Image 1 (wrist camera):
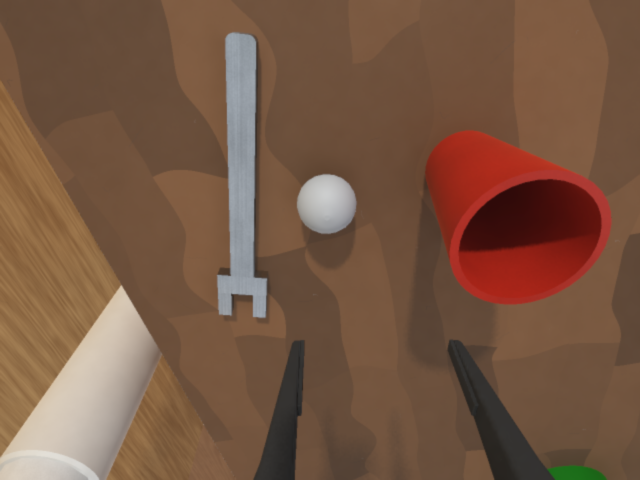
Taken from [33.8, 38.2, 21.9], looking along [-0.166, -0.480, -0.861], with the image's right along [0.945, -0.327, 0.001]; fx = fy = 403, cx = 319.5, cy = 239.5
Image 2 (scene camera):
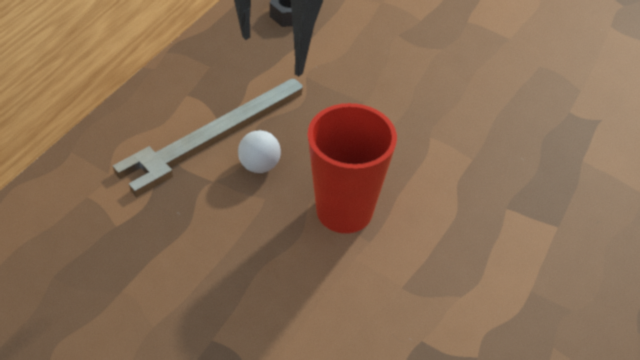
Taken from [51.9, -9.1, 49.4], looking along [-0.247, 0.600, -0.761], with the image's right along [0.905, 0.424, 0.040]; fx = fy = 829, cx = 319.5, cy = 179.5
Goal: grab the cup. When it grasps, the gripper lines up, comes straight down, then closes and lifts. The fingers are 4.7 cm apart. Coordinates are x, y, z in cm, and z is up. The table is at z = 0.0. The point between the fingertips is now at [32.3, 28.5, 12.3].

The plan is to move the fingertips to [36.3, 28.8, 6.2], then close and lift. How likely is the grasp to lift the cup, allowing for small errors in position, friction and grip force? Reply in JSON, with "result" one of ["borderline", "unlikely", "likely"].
{"result": "likely"}

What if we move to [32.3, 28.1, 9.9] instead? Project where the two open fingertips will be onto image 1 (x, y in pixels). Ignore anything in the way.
[309, 305] and [432, 305]

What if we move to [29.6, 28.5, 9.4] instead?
[243, 306] and [360, 306]
